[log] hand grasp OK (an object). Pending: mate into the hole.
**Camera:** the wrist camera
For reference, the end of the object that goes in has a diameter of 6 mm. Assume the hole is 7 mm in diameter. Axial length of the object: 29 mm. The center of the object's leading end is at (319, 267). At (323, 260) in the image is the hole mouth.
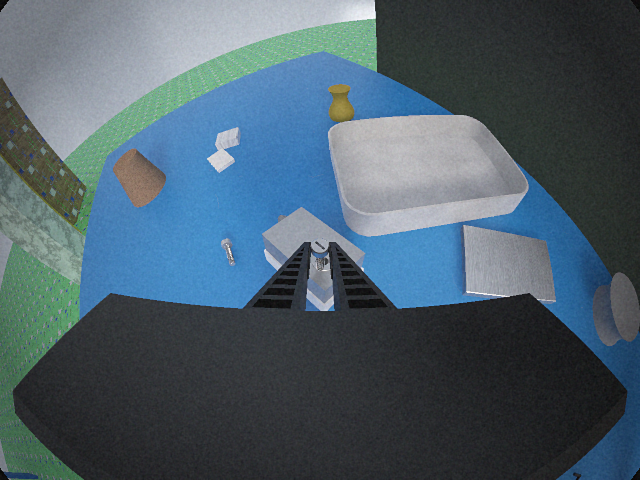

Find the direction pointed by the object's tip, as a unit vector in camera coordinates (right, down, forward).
[0.00, 0.55, 0.83]
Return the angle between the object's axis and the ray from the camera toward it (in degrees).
27 degrees
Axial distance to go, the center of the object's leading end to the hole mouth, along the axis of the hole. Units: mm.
2.3 mm
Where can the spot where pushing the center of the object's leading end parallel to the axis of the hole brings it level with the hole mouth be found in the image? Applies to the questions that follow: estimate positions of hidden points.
(319, 269)
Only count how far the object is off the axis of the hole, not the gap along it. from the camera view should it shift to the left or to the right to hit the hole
to the right
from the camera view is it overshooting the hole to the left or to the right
to the left
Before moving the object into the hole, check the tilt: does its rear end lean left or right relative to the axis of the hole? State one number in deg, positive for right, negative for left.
0
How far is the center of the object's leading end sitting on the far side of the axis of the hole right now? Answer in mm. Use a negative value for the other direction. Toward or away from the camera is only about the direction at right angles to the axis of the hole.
-7.2
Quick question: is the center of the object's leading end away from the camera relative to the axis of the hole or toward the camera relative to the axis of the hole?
Toward
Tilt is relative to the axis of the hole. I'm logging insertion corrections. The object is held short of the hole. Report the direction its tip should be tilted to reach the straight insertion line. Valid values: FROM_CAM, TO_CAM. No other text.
TO_CAM
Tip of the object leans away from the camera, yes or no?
Yes
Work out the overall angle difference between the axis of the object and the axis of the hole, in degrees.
5 degrees
